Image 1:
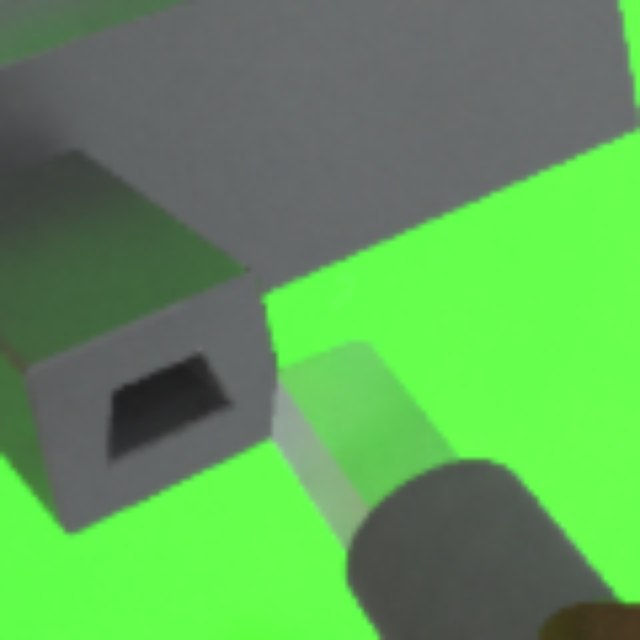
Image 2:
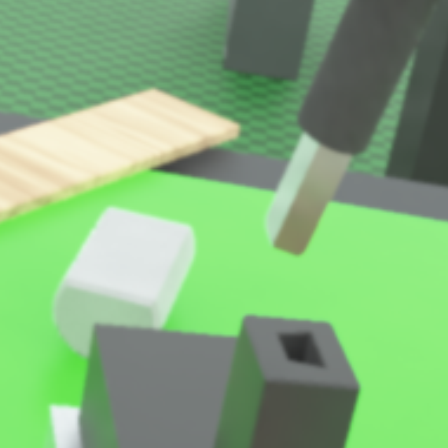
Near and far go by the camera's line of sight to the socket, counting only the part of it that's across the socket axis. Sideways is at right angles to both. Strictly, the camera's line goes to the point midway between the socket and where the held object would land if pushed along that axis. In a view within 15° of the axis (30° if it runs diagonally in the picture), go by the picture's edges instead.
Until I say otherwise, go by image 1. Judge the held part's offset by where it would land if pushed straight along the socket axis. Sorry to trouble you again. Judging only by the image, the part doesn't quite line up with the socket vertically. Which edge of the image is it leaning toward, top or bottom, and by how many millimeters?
Top, 8 mm
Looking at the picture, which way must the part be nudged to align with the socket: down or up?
Down
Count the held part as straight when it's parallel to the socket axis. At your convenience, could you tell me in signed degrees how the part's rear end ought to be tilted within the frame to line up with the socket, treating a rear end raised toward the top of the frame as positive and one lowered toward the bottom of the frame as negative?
+10°
